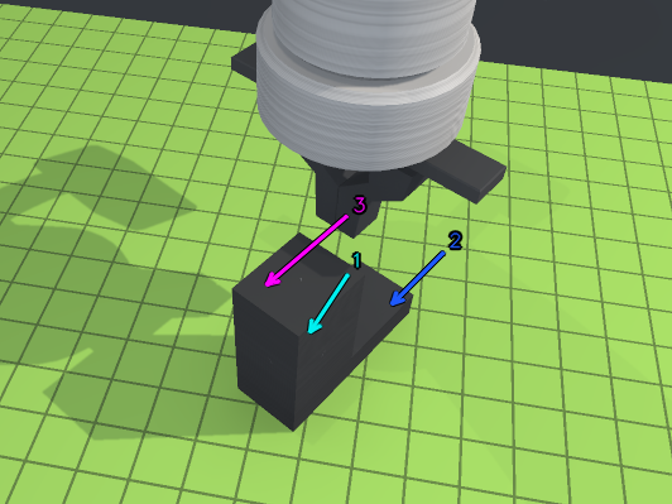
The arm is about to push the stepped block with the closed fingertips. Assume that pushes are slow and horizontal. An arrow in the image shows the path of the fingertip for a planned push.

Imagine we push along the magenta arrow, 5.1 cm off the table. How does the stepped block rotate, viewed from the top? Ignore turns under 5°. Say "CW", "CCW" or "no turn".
CCW
